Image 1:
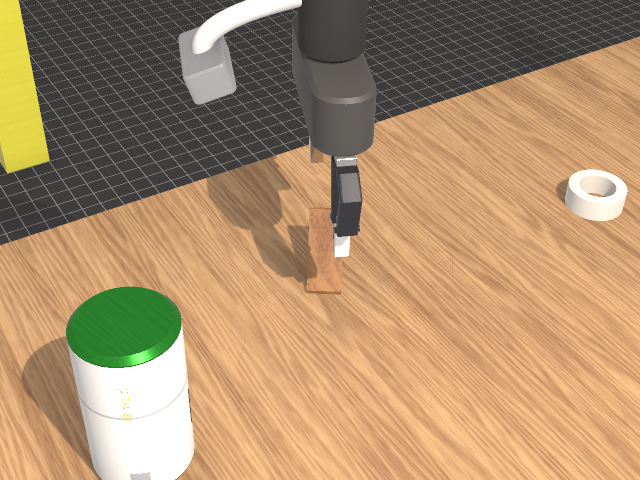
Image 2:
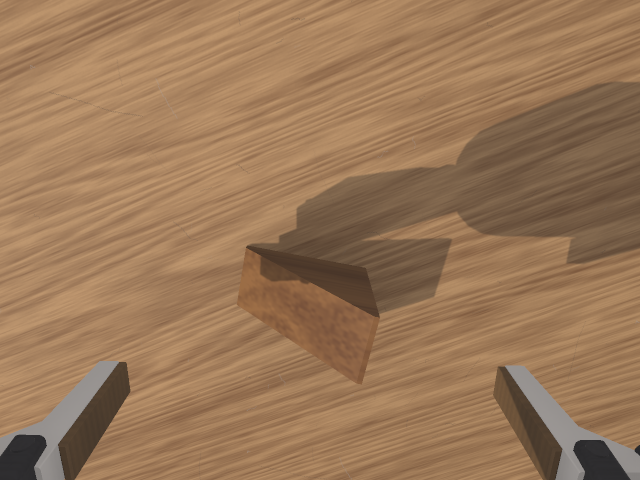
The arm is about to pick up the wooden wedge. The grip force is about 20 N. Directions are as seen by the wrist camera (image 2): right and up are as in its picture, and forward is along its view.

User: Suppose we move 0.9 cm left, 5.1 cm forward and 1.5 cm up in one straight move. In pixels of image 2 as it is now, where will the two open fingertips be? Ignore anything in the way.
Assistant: (161, 301) and (425, 305)

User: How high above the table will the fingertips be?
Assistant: 1.1 cm

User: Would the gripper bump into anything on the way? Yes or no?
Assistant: No

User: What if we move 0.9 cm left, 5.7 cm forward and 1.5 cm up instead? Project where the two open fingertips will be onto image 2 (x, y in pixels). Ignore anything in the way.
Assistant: (165, 300) and (421, 303)

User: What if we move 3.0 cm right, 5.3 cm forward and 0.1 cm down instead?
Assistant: (256, 340) and (516, 343)

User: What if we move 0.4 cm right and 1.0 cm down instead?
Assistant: (142, 408) and (507, 412)
